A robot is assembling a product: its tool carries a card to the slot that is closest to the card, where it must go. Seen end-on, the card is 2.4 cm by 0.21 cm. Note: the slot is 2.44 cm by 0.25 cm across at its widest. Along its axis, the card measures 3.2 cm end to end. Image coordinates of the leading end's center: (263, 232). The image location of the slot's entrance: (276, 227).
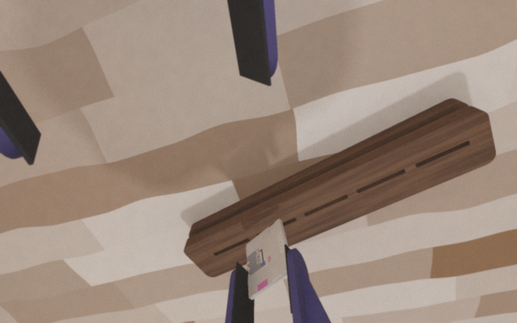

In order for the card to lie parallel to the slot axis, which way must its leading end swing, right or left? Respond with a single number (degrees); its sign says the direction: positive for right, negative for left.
5
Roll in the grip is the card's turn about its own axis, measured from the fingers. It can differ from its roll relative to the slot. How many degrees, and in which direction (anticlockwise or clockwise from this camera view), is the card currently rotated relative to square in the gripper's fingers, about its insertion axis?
13°, anticlockwise
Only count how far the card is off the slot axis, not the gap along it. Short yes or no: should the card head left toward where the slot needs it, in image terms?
No
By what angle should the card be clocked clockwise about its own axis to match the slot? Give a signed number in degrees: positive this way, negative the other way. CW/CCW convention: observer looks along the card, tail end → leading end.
13
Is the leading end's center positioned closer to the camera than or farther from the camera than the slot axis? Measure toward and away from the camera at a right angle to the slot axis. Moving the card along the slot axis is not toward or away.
Closer
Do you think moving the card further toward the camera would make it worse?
Yes
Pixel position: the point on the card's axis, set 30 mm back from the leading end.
(270, 280)
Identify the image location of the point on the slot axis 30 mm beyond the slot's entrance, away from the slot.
(279, 273)
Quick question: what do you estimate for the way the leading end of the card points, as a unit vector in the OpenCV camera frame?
[-0.08, -0.45, 0.89]
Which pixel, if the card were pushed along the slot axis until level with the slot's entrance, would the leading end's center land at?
(263, 223)
